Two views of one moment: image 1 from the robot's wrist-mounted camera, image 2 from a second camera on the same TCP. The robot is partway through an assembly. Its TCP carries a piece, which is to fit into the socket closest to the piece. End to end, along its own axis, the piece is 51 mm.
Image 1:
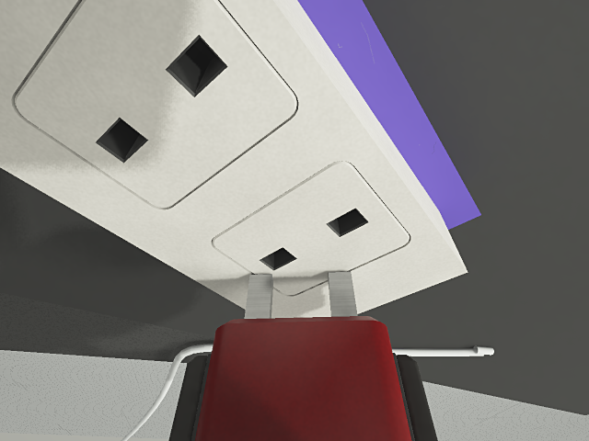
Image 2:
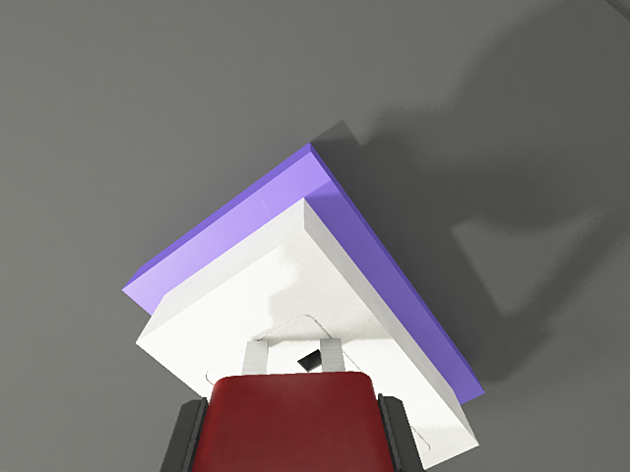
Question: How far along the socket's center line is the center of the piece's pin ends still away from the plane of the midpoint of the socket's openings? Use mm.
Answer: 0.3 mm
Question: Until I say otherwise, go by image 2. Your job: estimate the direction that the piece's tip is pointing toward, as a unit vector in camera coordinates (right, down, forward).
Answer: [-0.05, -0.44, 0.90]
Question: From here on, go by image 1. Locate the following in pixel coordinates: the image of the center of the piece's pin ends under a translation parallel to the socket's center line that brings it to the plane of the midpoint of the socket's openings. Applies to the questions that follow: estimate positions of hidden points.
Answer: [300, 275]
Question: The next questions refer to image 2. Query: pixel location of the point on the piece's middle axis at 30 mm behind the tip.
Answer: [293, 435]
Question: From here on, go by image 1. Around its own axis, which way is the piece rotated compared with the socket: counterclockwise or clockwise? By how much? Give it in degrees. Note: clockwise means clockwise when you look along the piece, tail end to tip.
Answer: clockwise, 36°
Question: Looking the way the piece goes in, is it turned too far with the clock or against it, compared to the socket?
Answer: With it
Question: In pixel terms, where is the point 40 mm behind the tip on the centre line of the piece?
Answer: [302, 439]
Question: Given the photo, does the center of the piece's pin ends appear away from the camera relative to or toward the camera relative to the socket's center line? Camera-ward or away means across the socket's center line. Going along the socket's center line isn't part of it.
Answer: away
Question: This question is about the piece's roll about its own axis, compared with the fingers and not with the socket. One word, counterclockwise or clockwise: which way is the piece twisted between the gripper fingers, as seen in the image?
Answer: counterclockwise
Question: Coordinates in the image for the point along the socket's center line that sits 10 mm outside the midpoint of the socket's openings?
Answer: [312, 274]
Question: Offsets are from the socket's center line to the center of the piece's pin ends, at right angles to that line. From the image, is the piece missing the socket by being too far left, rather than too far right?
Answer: Yes
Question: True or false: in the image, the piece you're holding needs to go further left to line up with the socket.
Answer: False
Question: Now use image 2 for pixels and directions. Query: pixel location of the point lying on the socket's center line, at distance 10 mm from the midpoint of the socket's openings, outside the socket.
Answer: [284, 402]
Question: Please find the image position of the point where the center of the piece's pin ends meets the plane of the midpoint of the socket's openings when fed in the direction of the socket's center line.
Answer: [294, 342]
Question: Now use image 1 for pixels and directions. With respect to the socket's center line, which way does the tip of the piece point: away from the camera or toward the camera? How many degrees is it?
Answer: away, 1°
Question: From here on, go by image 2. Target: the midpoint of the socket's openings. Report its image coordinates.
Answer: [285, 376]
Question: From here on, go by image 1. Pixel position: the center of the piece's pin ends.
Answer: [300, 276]
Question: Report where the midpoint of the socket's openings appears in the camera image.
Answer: [310, 242]
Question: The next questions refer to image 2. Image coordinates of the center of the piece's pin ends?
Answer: [294, 343]
